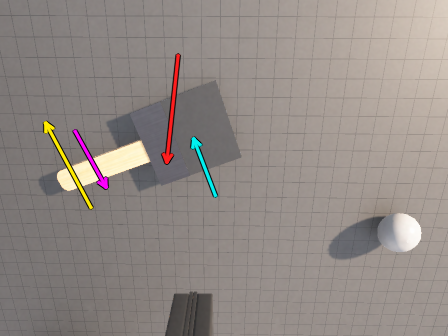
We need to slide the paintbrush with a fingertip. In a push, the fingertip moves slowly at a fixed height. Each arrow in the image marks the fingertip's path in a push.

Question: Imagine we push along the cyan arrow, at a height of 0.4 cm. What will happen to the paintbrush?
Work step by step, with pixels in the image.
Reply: The push goes from [215, 195] to [193, 138].
In the image, it goes mostly up.
The center of mass is at [160, 144].
The push's line passes right of the center of mass.
Pushing up, right of the center of mass, turns it counterclockwise.
Answer: It slides, and turns counterclockwise by about 20° (seen from above).
